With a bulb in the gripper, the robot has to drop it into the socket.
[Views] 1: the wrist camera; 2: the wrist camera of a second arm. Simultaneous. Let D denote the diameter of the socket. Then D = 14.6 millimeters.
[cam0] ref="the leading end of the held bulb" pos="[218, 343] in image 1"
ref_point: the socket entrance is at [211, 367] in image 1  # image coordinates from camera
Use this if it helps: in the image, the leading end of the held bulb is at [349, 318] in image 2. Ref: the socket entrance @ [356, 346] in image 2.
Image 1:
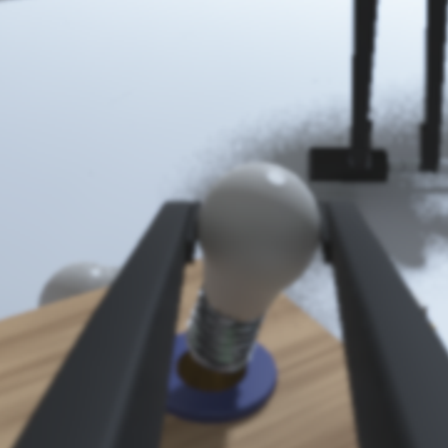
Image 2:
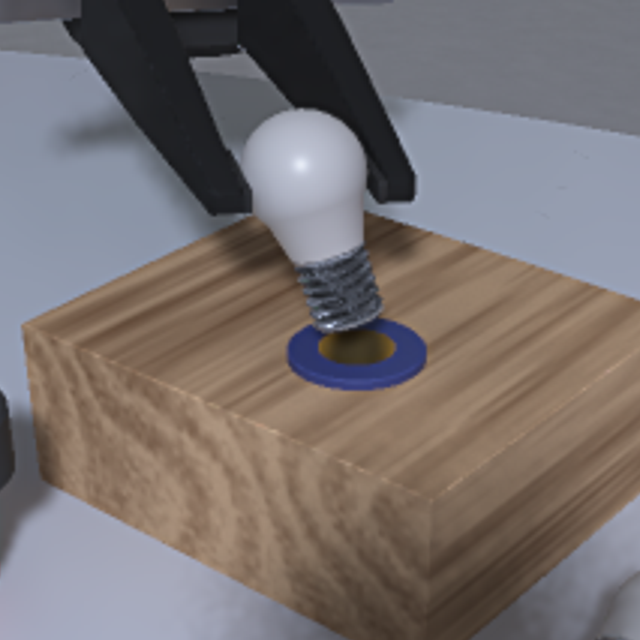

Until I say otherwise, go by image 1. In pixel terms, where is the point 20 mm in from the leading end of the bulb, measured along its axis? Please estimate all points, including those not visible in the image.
[245, 264]
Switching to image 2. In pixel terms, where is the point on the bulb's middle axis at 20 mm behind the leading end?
[317, 218]
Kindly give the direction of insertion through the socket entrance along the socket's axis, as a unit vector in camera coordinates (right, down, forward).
[0.05, 0.82, 0.57]
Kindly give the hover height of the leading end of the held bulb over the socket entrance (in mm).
5.6
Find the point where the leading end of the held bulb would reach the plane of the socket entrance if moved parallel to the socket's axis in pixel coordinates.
[349, 345]
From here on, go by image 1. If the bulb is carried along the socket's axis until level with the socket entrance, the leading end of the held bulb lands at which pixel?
[216, 370]
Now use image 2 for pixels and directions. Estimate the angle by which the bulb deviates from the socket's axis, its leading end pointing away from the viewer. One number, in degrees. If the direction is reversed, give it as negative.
-9
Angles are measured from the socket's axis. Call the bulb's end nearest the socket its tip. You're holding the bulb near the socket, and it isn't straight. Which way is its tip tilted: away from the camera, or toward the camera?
toward
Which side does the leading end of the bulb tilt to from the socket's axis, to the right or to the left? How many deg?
16° right
